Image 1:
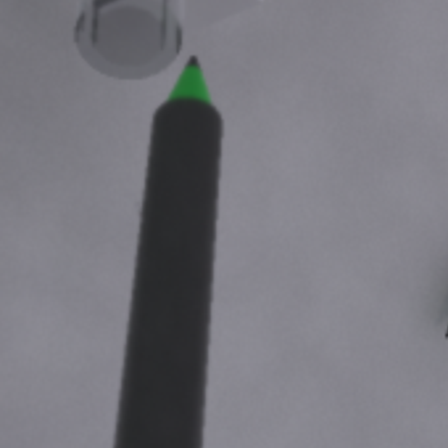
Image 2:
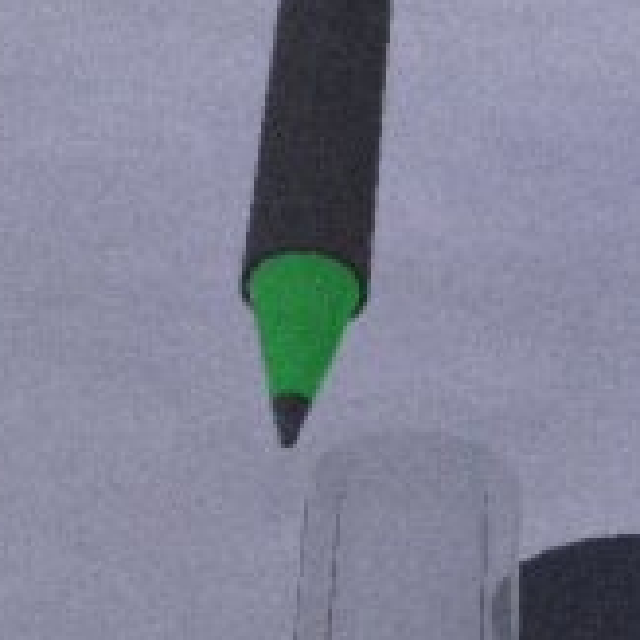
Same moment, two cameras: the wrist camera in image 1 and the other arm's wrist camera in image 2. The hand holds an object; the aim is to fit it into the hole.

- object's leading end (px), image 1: (193, 58)
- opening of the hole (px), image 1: (128, 36)
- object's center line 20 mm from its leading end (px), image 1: (182, 182)
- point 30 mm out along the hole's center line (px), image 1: (115, 219)
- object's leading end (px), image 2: (287, 444)
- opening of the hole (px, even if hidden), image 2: (413, 490)
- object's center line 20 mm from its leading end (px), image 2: (316, 178)
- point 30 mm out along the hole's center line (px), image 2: (435, 89)
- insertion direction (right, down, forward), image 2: [0.00, 0.72, -0.70]
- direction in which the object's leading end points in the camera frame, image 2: [0.00, 0.66, -0.75]
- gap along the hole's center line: 0.6 mm
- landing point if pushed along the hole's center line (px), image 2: (286, 453)
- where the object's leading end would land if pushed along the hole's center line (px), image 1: (193, 55)
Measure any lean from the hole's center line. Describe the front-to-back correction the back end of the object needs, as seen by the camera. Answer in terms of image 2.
Leaning toward the camera
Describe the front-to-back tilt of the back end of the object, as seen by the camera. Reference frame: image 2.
Leaning away from the camera
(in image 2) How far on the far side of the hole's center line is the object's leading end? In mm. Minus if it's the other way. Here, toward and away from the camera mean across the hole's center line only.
-2.9
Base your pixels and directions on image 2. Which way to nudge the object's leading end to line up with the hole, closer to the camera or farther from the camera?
farther
